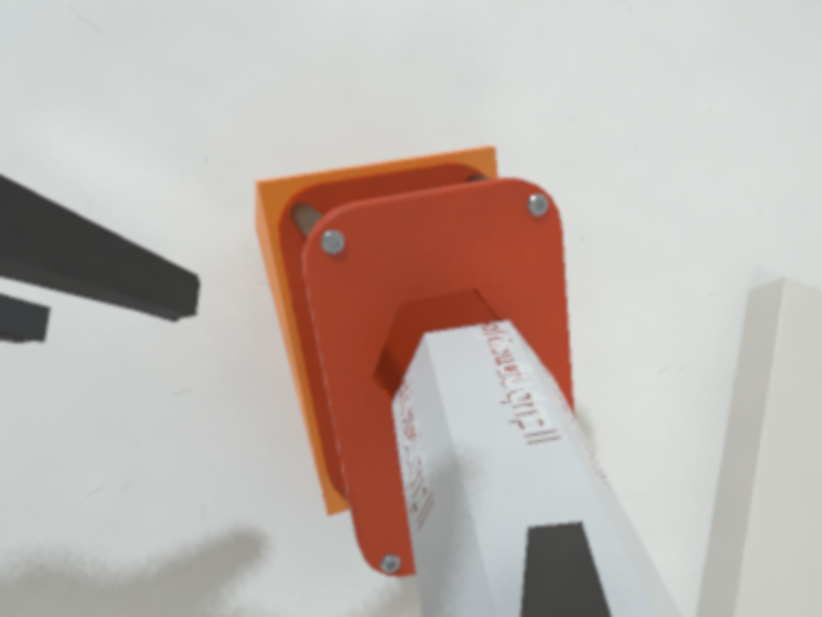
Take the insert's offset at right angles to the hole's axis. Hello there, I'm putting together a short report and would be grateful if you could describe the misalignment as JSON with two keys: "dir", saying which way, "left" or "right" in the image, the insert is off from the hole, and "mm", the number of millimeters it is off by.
{"dir": "right", "mm": 1.3}
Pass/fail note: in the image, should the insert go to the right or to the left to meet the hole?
To the left
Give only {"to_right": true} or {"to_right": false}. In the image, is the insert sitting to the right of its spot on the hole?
{"to_right": true}
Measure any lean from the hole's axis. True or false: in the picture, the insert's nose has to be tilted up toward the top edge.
False
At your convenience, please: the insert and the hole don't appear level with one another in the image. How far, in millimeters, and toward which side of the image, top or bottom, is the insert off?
Toward the bottom, 2.2 mm
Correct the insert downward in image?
No
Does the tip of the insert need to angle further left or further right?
Further left
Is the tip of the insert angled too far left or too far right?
Too far right
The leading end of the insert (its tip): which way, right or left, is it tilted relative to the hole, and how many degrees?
Right, 12°
